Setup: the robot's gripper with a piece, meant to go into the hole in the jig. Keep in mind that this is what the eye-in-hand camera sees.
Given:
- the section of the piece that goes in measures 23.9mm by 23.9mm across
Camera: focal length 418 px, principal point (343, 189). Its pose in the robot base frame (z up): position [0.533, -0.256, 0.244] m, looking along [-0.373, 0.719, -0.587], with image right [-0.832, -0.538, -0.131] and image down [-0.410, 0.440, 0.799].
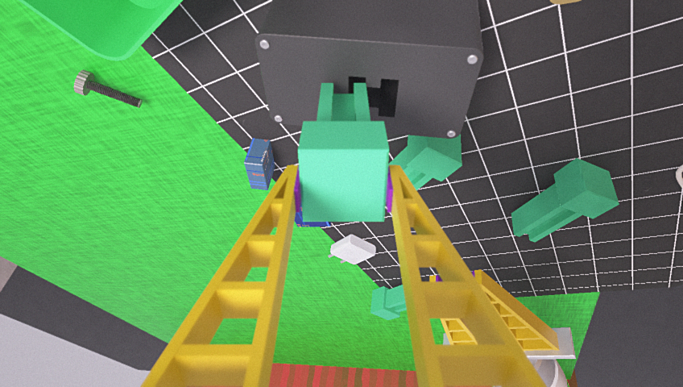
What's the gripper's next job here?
Swing the piece's back end 5° left and 21° farther from the camera, pivoting on its tip. Move the piece 15.3 mm right and 2.7 mm closer to the camera. Then push it straight in.
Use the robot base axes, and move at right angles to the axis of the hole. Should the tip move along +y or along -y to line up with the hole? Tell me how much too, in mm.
-y, 9.4 mm
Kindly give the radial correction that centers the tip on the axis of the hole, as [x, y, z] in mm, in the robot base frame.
[-12.4, -9.4, 0.0]
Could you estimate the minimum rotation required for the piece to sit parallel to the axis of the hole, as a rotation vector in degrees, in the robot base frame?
[-21, -5, 0]
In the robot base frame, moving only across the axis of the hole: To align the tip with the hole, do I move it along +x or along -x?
-x
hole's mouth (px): (372, 97)
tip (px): (343, 103)
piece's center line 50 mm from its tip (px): (343, 145)
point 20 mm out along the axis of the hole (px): (368, 122)
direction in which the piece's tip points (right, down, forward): [0.00, -0.55, 0.83]
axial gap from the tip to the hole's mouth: 5.8 mm
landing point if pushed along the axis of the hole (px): (344, 96)
